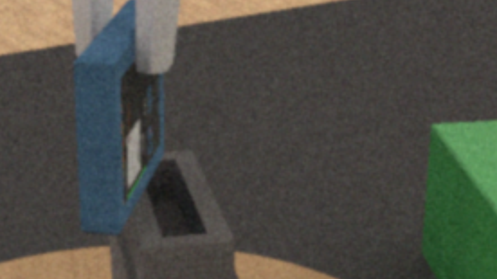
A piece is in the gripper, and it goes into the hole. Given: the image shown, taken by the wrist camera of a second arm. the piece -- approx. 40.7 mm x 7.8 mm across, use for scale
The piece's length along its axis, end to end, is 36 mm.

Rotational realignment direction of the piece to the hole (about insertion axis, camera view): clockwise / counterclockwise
counterclockwise
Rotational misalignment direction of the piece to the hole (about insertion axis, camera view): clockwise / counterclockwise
clockwise
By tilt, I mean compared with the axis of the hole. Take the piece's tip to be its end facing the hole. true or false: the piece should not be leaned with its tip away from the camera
true
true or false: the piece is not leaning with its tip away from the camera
false
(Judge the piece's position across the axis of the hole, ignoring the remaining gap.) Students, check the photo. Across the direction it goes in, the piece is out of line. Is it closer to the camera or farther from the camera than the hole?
Closer
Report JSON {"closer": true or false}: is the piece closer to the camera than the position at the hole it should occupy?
{"closer": true}
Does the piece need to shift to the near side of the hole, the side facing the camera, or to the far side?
far
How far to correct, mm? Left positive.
-9 mm
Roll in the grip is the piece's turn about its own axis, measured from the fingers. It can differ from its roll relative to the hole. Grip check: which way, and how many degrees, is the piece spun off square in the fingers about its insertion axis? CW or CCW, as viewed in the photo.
CCW 31°
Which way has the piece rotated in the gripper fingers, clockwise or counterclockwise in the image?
Counterclockwise
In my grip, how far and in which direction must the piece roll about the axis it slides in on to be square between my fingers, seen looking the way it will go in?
31° clockwise
